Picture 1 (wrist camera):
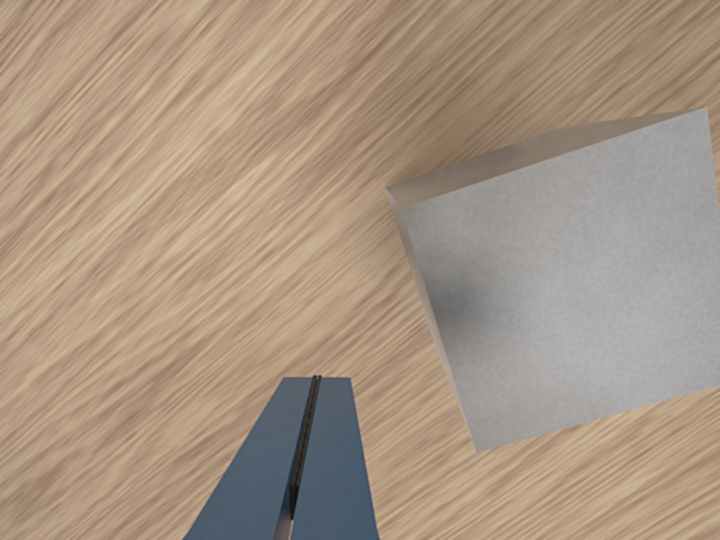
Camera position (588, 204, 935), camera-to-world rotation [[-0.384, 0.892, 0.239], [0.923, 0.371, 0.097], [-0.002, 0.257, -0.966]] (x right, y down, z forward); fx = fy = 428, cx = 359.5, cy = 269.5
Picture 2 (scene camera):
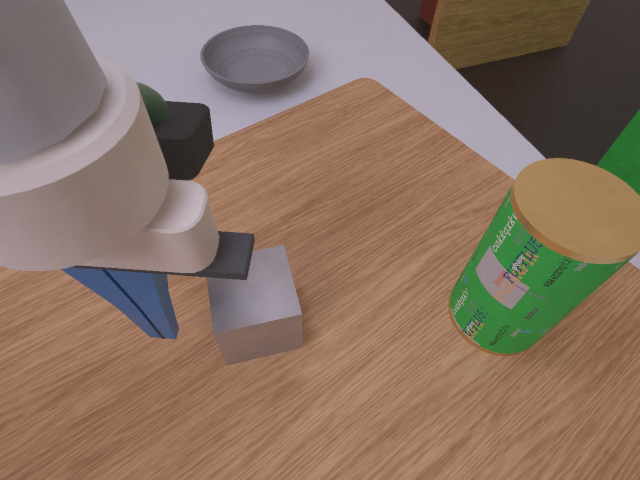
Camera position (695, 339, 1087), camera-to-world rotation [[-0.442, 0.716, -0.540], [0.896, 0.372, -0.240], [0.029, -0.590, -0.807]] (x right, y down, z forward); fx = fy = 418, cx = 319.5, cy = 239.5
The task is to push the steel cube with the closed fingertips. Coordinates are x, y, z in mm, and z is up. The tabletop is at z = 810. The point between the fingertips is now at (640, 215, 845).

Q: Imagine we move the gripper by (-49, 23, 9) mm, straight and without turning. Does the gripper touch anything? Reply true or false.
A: true
